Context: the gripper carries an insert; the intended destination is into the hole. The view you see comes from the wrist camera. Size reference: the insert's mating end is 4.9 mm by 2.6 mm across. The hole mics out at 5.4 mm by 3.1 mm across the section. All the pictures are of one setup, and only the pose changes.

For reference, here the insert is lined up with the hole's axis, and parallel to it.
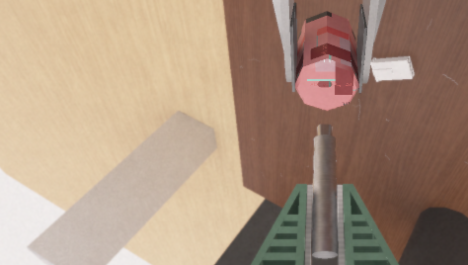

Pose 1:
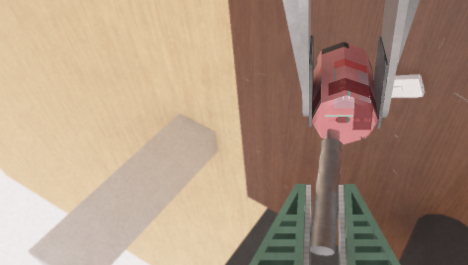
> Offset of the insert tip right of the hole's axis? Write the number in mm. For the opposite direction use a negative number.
-3
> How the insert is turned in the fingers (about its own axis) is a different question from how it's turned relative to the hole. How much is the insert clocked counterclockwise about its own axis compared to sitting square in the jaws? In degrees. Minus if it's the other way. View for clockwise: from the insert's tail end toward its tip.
-11
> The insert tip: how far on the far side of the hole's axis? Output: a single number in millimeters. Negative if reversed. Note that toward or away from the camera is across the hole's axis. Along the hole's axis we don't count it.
-3
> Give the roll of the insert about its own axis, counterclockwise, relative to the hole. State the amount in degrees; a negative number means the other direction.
-11
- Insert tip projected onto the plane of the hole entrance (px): [333, 114]

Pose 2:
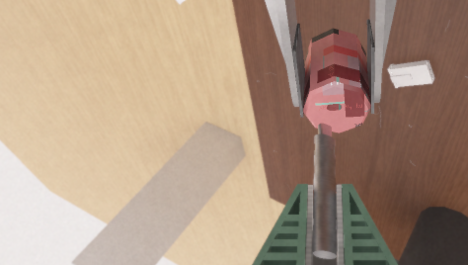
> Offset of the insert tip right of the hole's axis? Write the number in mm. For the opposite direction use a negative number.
-3
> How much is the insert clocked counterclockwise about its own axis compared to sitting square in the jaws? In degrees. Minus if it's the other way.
-25
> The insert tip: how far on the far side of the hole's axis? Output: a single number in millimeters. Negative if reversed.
0
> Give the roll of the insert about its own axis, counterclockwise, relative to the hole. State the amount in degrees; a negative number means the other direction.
-31
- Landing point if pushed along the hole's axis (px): [324, 108]

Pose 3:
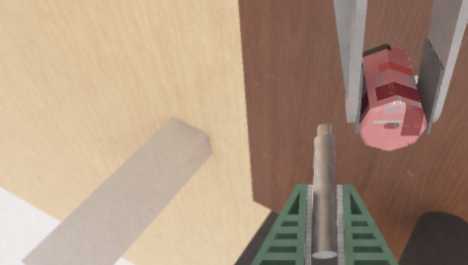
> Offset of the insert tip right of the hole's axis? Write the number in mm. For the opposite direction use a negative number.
-22
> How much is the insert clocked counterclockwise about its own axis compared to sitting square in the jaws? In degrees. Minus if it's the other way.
+12
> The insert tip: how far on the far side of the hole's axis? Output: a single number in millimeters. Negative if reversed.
-5
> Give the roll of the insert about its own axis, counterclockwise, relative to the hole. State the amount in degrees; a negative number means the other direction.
+12
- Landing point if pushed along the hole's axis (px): [324, 123]

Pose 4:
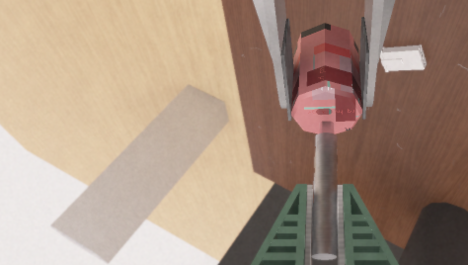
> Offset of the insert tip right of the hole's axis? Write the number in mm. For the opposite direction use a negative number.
+1
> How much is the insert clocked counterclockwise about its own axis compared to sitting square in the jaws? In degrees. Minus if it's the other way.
0
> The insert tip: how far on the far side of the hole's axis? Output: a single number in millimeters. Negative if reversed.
+3
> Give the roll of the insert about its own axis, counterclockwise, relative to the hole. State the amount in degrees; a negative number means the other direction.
-3
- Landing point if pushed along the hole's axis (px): [326, 117]

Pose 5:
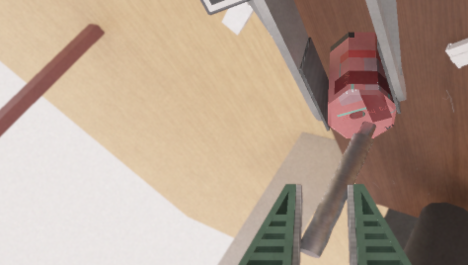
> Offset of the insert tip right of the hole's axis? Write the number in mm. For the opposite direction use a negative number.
+4
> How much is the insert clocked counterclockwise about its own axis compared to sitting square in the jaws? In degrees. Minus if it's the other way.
+8
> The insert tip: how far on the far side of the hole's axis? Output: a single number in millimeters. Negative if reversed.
0
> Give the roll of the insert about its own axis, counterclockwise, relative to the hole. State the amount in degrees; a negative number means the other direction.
-17
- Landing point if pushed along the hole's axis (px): [369, 114]

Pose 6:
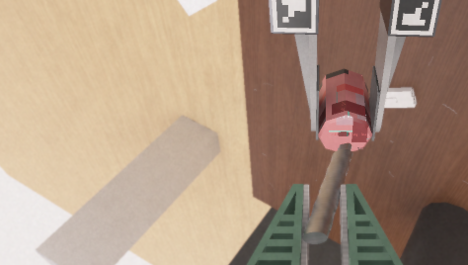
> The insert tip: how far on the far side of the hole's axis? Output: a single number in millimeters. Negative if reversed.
-25
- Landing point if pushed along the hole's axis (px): [343, 90]
